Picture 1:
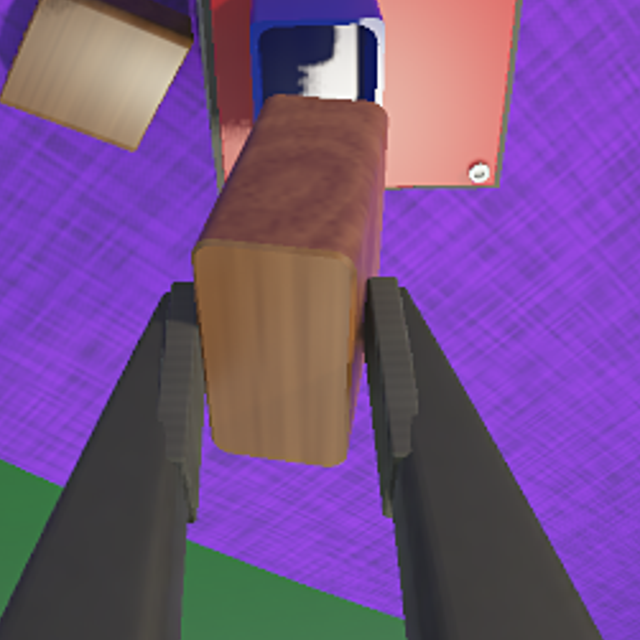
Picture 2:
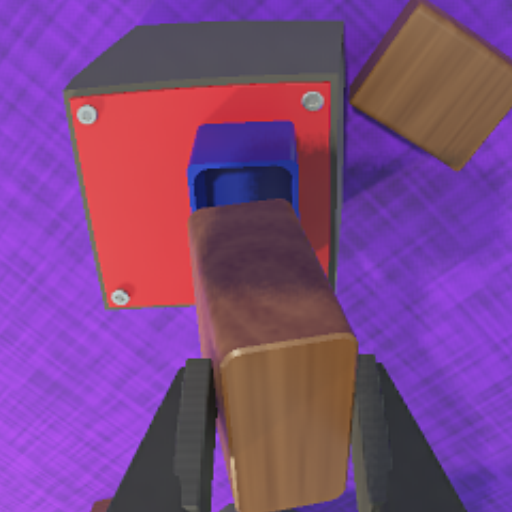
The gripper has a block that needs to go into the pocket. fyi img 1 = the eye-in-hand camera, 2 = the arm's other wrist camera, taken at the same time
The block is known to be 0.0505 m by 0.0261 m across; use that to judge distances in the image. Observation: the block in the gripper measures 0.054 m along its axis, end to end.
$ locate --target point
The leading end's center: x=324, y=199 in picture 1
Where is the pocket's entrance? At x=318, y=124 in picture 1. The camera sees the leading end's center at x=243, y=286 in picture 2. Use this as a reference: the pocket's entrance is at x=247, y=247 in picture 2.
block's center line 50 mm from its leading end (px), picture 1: x=279, y=353
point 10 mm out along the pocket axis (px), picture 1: x=320, y=144
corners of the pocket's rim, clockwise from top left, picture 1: x=255, y=27, x=378, y=24, x=372, y=210, x=265, y=213
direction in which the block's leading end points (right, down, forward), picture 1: [0.19, -0.63, 0.76]
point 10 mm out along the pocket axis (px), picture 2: x=246, y=265
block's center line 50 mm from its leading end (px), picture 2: x=287, y=424
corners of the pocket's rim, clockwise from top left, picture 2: x=191, y=169, x=292, y=165, x=296, y=316, x=208, y=319
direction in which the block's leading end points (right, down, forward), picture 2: [-0.23, -0.66, 0.71]
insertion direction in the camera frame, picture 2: [-0.02, -0.66, 0.75]
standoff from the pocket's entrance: 26.9 mm
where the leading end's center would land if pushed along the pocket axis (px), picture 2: x=246, y=235
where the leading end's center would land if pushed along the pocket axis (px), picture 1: x=318, y=138

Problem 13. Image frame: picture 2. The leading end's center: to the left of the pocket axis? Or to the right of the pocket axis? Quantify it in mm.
left, 0.4 mm

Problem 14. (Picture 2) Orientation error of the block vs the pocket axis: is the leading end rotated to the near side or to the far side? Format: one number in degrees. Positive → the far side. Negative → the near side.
-1

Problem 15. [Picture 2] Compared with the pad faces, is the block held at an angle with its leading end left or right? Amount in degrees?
left, 12°

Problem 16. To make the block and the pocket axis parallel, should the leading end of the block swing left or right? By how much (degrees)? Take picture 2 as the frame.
right, 12°

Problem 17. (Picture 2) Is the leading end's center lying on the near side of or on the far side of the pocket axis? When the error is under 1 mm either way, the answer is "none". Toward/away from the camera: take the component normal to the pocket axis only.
near side

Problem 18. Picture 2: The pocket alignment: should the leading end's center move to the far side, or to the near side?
far side

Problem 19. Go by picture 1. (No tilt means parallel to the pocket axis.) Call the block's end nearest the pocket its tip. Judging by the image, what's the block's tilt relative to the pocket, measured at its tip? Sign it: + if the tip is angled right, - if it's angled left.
12°

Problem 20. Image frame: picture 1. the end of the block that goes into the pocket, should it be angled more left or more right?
left

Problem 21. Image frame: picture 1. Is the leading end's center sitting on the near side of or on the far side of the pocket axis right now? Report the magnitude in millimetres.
far side, 4.1 mm

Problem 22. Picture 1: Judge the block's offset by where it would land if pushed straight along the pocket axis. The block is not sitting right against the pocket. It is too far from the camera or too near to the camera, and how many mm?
Too far from the camera, by 4.1 mm.
